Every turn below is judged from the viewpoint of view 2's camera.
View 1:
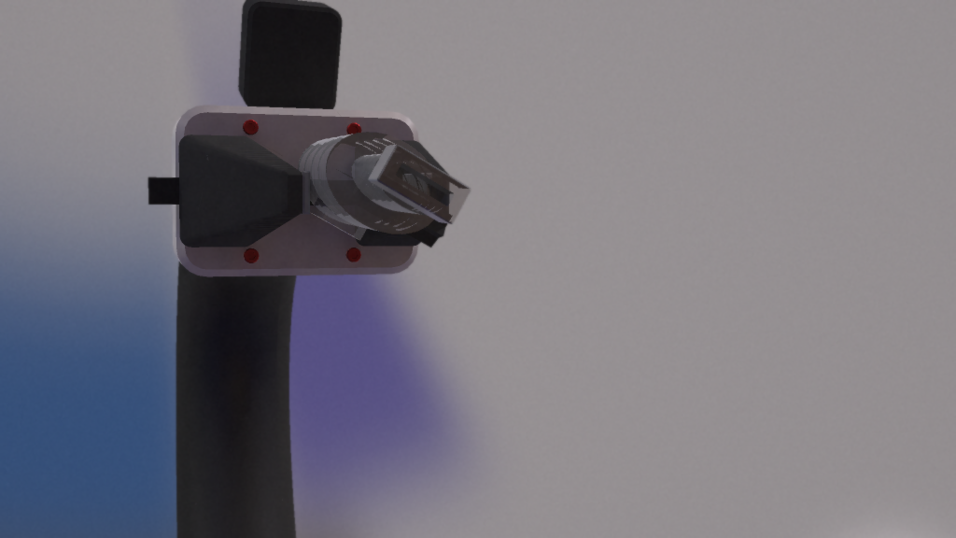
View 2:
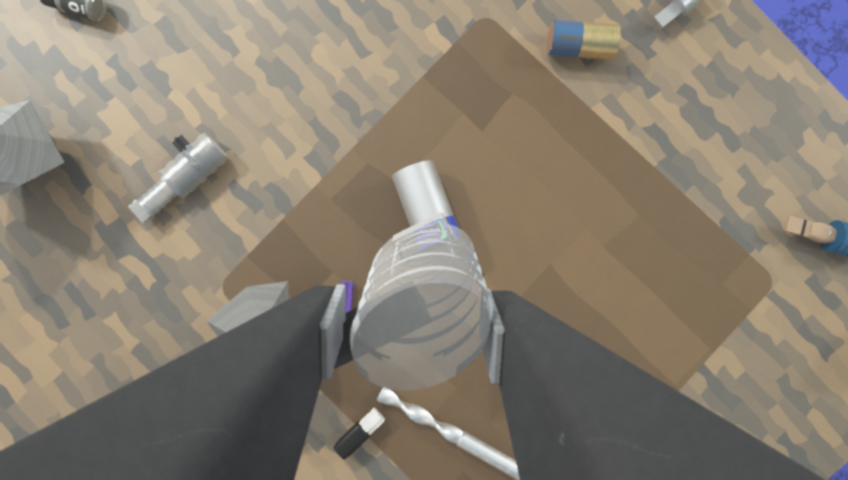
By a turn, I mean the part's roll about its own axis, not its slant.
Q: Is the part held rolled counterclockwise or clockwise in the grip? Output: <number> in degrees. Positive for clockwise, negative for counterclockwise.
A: -29
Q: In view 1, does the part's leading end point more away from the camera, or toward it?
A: Toward
